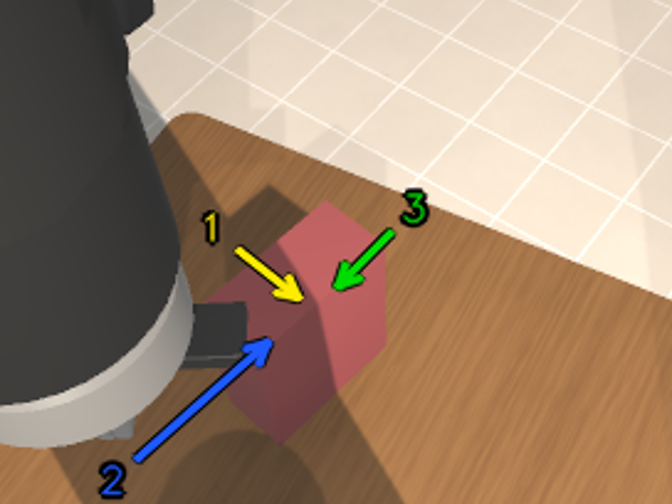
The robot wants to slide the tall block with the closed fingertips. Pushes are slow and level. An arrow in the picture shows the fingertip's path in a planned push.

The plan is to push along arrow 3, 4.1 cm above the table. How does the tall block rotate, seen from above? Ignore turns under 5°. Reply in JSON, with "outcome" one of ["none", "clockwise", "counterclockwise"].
{"outcome": "none"}
